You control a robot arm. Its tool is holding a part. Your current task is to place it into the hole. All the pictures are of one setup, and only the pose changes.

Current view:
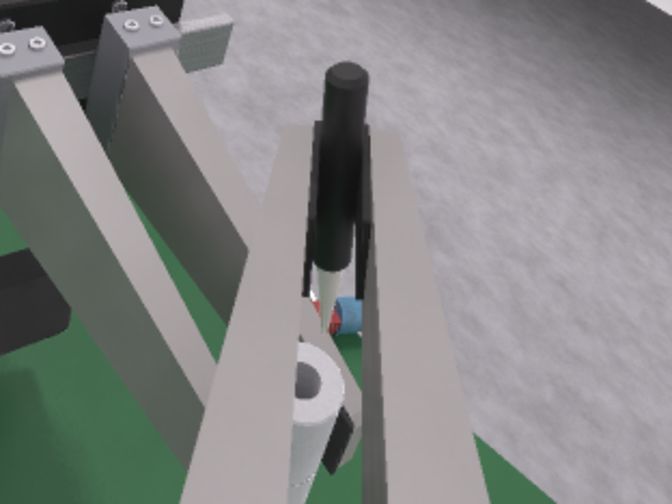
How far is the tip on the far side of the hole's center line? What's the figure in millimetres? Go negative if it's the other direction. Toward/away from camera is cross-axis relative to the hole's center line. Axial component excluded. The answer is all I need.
-5.2
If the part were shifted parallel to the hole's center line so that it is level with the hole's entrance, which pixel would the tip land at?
x=298, y=406

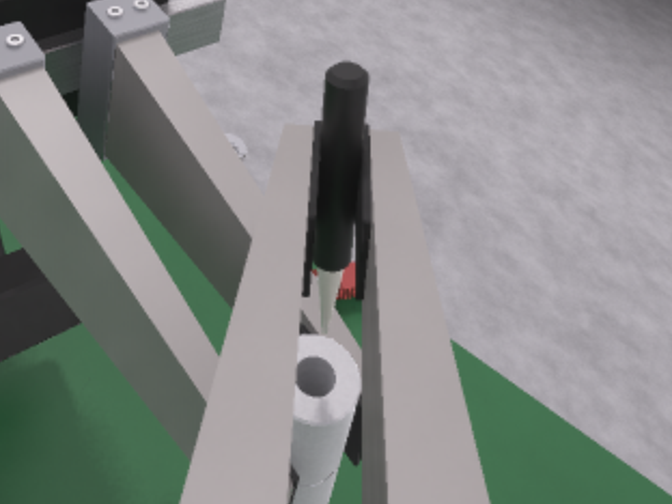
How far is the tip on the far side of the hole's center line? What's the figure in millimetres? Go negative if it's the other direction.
1.6
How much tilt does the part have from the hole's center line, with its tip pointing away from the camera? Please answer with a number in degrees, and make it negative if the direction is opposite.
-2
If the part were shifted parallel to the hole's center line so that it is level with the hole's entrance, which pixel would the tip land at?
x=315, y=368

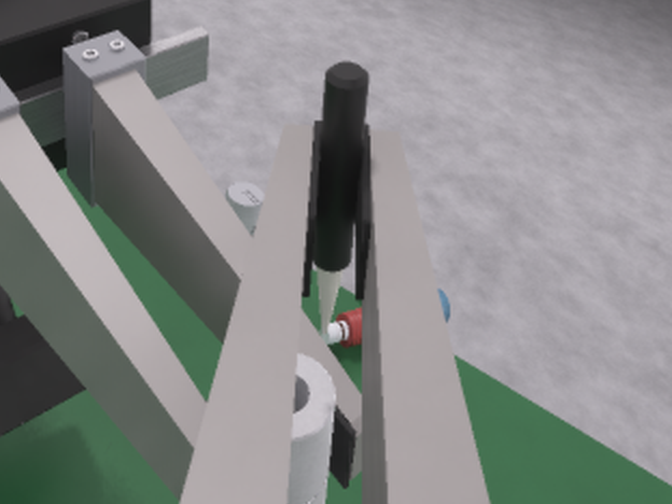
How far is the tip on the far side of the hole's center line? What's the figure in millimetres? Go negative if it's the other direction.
4.2
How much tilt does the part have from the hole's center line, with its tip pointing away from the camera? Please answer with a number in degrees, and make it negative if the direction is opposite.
0
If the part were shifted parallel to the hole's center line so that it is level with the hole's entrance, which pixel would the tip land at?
x=320, y=375
